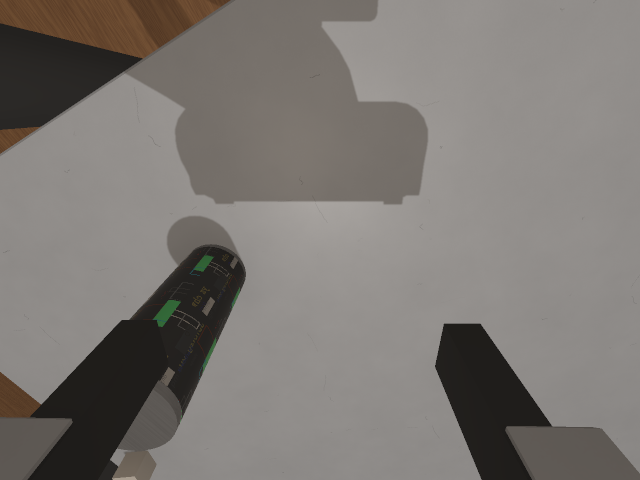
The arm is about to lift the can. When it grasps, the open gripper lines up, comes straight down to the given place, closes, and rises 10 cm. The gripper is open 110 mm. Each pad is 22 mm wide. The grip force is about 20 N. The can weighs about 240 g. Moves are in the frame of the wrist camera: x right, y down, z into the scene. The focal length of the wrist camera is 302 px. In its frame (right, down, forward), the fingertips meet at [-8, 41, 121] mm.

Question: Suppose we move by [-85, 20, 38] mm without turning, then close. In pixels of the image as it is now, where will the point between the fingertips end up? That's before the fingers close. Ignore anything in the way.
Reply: [143, 354]

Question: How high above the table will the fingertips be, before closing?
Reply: 109 mm

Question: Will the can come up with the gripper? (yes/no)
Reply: yes

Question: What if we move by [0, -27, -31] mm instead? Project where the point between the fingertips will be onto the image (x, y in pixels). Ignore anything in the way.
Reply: [293, 284]

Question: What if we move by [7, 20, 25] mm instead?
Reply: [317, 366]

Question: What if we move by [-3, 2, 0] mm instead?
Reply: [293, 347]

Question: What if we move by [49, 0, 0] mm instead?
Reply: [422, 341]
